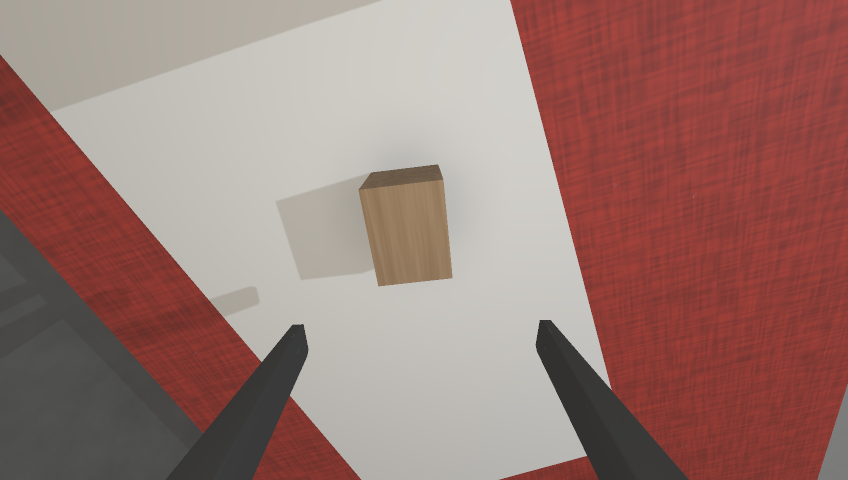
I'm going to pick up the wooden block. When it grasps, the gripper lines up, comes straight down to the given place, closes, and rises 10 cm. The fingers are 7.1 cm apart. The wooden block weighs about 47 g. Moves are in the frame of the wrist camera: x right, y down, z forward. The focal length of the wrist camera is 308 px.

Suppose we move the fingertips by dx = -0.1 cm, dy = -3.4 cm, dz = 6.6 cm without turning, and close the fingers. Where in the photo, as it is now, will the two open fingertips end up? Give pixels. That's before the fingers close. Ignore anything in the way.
(352, 232) and (488, 230)

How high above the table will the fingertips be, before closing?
2.7 cm

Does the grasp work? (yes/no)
yes

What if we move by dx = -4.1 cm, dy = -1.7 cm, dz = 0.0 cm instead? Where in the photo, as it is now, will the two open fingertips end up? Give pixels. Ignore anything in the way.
(171, 280) and (405, 277)

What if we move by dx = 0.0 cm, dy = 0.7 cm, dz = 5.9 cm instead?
(351, 314) and (494, 312)

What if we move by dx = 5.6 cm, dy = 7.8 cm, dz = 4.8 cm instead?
(466, 473) and (619, 469)

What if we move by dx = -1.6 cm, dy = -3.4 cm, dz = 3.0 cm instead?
(296, 230) and (471, 227)
